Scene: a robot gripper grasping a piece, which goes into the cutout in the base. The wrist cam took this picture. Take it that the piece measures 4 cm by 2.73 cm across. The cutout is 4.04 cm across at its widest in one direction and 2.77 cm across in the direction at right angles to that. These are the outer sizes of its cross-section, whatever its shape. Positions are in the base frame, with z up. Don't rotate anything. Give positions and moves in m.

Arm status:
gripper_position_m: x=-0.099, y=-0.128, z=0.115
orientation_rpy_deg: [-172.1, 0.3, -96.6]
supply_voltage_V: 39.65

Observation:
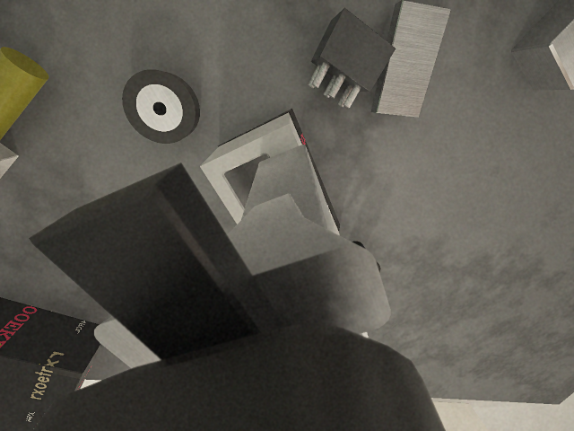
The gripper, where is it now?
x=-0.099, y=-0.128, z=0.115
